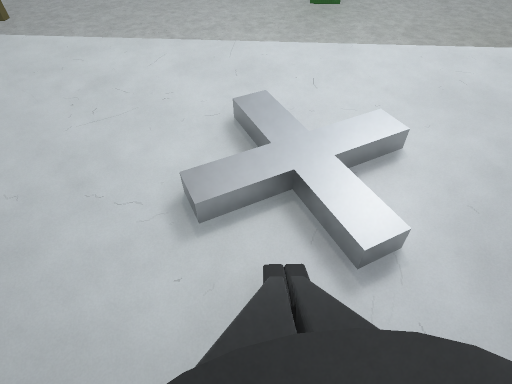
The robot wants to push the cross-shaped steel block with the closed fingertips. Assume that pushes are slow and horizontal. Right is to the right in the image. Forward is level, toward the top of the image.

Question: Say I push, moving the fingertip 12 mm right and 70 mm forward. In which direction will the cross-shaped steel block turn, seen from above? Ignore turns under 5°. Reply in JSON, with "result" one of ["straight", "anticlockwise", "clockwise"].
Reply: {"result": "straight"}
